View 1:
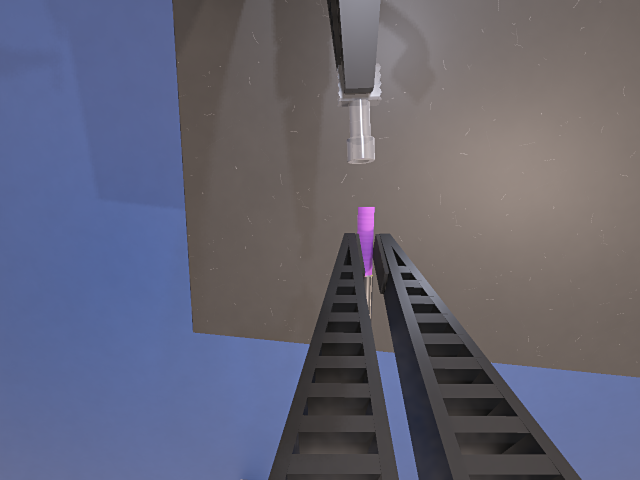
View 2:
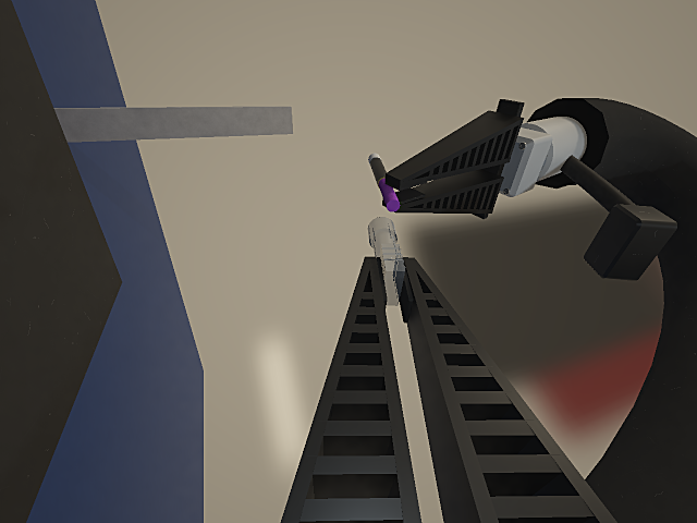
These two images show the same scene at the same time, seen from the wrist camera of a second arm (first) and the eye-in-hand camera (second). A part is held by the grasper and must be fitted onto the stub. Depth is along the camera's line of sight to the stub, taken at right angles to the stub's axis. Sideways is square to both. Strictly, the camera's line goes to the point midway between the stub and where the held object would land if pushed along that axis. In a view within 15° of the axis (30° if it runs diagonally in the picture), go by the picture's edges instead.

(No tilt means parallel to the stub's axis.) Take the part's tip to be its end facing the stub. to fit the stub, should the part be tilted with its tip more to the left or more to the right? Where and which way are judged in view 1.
left
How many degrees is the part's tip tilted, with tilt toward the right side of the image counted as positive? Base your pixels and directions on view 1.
4°
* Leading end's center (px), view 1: x=361, y=161
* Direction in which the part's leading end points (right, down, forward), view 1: [0.05, 1.00, 0.07]
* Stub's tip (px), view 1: x=366, y=207
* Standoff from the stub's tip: 21.9 mm
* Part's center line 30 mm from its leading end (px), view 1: x=358, y=97
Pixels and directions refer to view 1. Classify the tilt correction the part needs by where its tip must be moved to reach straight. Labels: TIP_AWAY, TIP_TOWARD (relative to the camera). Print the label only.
TIP_AWAY
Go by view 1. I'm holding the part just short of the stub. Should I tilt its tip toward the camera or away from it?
Away from the camera.
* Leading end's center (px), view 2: x=381, y=227
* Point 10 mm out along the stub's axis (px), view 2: x=396, y=214
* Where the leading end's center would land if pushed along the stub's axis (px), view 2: x=375, y=208
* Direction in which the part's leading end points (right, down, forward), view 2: [-0.02, -0.63, 0.78]
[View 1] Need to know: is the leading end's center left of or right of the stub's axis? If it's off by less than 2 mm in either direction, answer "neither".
Left
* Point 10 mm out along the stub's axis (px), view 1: x=366, y=184
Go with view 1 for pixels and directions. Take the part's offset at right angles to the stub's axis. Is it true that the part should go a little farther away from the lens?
No
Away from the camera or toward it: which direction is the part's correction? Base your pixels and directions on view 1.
Toward the camera.
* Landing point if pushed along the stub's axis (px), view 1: x=359, y=206
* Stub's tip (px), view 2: x=393, y=205
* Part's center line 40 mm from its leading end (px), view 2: x=391, y=283
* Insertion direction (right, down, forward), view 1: [-0.02, 0.99, 0.11]
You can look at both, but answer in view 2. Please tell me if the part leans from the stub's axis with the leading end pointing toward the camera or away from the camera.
Toward
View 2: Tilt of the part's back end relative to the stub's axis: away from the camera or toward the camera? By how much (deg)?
Away, 2°
